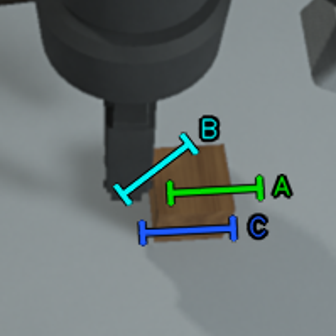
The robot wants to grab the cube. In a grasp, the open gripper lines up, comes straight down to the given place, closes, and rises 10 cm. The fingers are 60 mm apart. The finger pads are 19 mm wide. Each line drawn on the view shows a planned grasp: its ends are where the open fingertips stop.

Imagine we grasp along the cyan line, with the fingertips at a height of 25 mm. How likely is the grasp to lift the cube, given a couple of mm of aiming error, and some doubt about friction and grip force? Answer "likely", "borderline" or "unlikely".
unlikely
